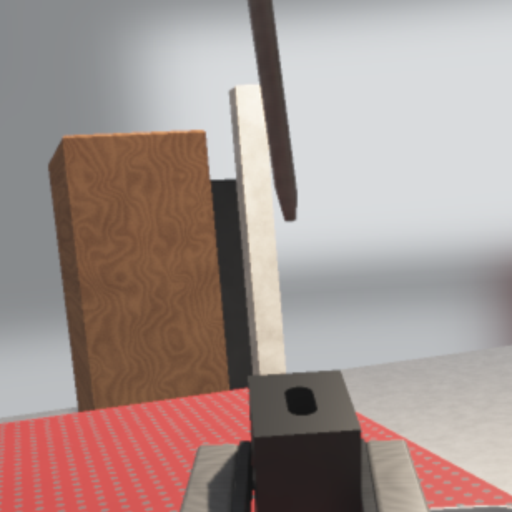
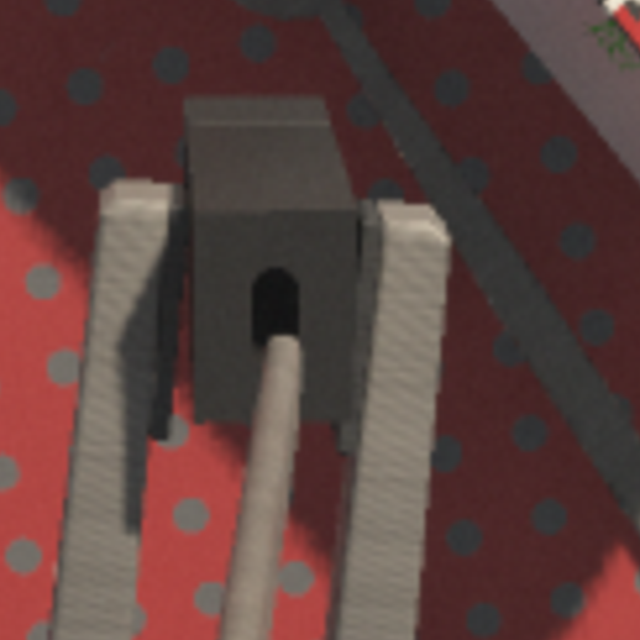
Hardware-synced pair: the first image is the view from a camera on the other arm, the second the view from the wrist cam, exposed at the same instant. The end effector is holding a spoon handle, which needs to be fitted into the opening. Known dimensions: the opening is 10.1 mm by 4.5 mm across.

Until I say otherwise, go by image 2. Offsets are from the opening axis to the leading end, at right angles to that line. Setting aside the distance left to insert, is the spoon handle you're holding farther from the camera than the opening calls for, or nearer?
Nearer
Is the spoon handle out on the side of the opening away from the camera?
No
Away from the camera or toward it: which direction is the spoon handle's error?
Toward the camera.
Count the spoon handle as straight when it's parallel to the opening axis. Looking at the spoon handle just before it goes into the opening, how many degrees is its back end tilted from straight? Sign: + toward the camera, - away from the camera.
-2.8°
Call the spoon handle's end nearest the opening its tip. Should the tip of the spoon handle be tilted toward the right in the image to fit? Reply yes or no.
no
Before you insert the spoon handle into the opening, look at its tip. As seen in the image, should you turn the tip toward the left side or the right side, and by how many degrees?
The left side, 6.9 degrees
